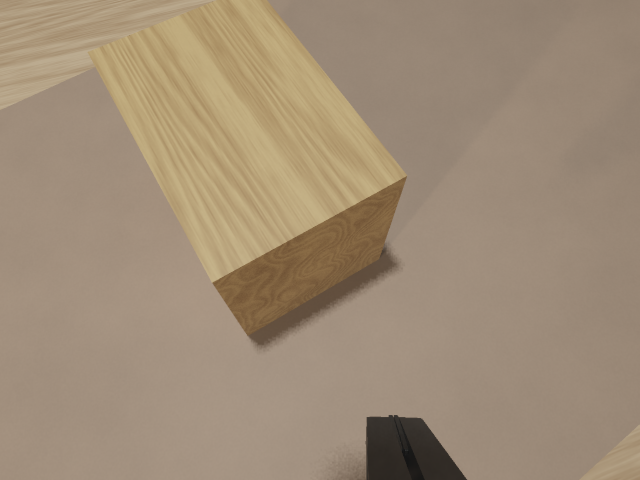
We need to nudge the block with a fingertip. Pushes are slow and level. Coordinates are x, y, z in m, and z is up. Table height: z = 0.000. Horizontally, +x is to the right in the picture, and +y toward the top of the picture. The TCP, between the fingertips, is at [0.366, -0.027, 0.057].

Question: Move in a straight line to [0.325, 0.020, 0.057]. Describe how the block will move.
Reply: It slides, and turns clockwise by about 10° (seen from above).

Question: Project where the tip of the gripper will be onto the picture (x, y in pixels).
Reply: [238, 244]
